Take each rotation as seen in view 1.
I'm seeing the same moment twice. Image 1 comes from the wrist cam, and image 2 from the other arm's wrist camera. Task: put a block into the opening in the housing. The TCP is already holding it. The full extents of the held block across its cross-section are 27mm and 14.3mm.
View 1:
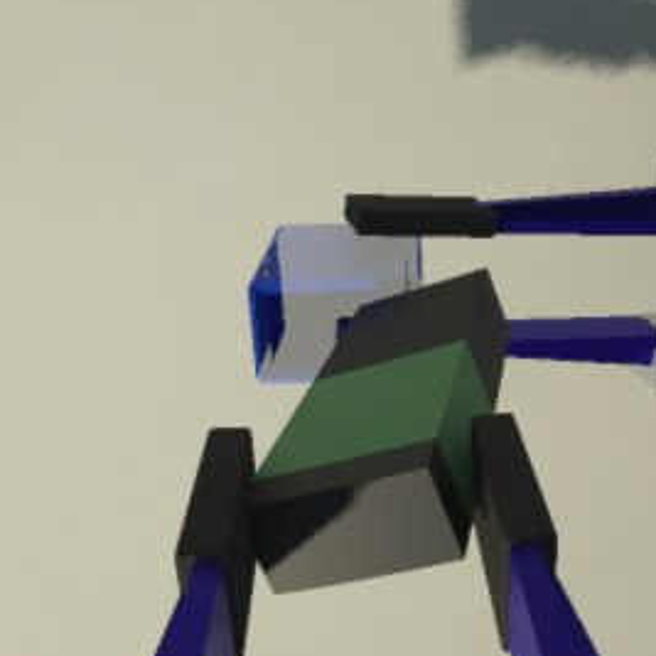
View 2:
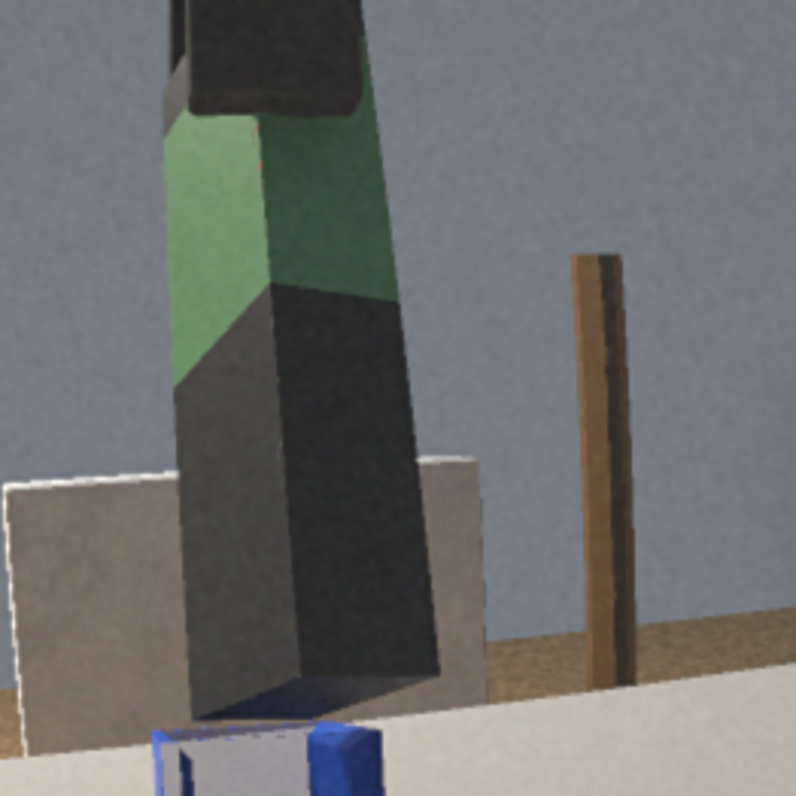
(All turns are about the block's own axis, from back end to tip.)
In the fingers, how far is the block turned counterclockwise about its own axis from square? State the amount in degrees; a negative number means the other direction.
+18
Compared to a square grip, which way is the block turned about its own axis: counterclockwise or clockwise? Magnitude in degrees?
counterclockwise, 18°
